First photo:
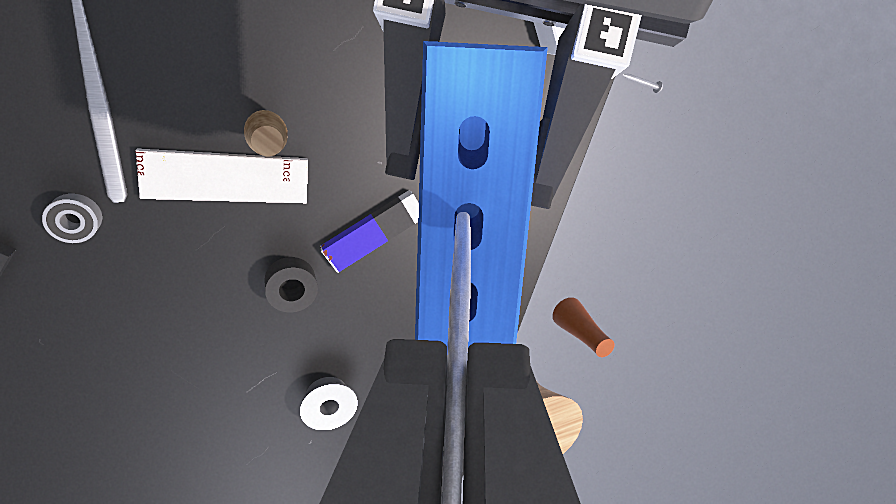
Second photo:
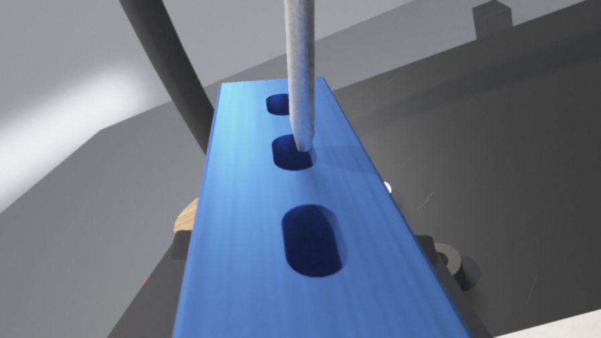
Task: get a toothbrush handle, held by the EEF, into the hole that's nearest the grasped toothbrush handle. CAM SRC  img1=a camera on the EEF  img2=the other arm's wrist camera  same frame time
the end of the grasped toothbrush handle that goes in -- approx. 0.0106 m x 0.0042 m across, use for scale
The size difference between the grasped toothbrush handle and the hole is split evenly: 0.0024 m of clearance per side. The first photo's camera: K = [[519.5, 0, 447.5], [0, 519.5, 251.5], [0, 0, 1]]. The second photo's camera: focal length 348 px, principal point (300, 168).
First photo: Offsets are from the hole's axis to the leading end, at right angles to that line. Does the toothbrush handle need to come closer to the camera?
No.
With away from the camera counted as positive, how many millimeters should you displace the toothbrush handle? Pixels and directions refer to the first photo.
1.5 mm
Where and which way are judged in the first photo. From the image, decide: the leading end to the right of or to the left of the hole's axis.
left
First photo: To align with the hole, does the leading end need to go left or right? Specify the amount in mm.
1.7 mm right
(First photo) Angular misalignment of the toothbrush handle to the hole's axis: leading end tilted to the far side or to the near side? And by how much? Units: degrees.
0°
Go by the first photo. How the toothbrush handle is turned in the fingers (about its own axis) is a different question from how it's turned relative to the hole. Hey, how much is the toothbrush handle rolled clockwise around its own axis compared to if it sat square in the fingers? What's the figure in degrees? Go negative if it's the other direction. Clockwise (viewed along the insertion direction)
1
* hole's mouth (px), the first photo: (468, 227)
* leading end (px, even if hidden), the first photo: (462, 224)
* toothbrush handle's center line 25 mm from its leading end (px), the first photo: (461, 253)
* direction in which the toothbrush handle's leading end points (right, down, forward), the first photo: [0.04, -0.35, 0.94]
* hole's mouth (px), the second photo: (293, 150)
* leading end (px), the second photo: (302, 143)
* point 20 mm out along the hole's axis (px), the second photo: (289, 55)
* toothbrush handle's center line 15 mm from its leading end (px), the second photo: (300, 71)
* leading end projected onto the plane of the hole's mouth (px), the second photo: (302, 153)
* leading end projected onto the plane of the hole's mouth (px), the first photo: (462, 222)
